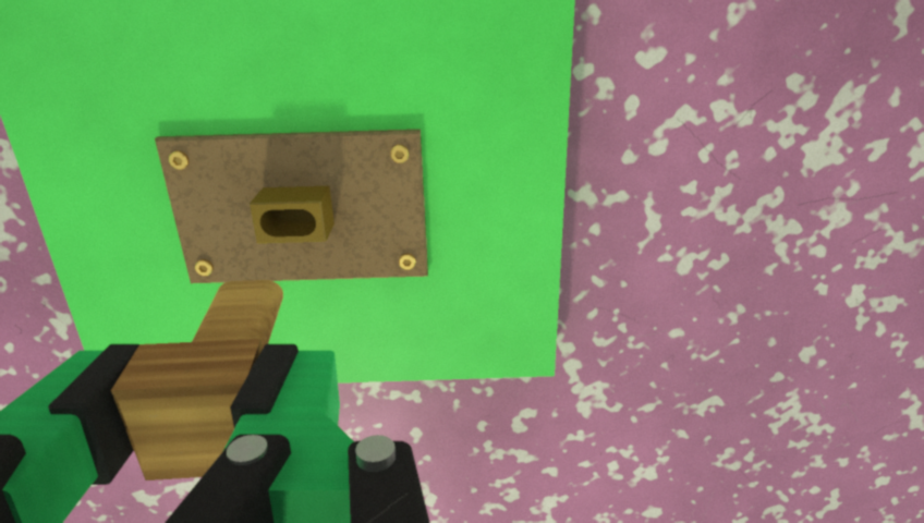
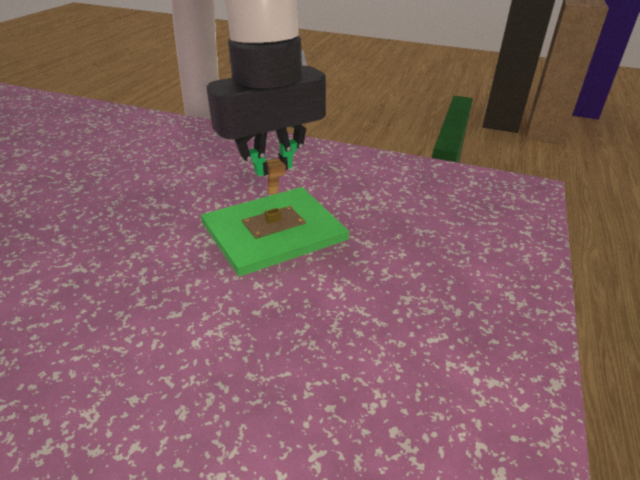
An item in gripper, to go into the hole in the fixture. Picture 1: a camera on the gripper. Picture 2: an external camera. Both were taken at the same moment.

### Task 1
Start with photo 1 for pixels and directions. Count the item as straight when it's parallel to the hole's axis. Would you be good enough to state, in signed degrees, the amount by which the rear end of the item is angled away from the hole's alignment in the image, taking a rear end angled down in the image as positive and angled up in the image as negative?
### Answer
+4°
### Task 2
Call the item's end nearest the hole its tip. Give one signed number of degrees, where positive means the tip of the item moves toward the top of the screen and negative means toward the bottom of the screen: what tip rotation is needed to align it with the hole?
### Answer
-4
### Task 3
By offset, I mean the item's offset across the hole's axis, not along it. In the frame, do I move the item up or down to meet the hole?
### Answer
up
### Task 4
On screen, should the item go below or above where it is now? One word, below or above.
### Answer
above
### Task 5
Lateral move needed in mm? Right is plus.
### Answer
1.2 mm
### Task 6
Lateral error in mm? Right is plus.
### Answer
-1.2 mm
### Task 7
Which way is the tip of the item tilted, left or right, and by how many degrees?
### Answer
Left, 4 degrees
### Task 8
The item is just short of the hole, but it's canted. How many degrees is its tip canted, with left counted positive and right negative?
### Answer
+4°
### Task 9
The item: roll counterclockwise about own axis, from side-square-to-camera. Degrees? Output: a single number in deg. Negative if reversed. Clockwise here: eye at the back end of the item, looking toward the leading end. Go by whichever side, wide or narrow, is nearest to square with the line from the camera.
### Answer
27
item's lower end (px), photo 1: [250, 294]
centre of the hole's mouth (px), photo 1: [288, 223]
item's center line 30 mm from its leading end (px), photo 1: [209, 393]
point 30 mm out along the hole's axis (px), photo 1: [252, 278]
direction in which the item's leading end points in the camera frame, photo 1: [-0.08, -0.49, 0.87]
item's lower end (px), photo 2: [272, 192]
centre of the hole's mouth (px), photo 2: [273, 211]
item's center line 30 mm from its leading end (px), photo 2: [274, 170]
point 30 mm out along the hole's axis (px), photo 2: [272, 190]
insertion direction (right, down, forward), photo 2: [-0.02, 0.80, 0.60]
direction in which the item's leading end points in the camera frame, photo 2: [-0.11, 0.78, 0.62]
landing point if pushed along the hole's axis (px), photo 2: [273, 213]
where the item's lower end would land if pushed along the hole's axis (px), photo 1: [285, 238]
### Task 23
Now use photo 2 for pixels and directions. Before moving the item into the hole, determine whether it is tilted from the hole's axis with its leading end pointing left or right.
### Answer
left
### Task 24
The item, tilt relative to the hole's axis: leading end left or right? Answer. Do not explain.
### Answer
left
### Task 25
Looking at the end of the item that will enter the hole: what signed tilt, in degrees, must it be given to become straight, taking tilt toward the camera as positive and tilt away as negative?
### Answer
2°
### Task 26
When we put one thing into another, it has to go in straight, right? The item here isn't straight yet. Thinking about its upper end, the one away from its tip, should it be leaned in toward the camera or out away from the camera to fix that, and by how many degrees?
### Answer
Out away from the camera, 2 degrees.
